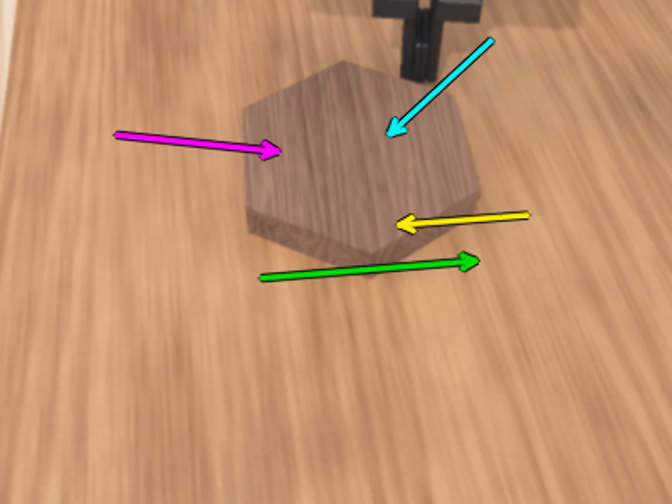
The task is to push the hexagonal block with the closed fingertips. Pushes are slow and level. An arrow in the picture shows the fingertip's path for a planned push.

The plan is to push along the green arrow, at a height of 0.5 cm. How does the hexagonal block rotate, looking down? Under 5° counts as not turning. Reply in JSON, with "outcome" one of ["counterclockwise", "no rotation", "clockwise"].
{"outcome": "counterclockwise"}
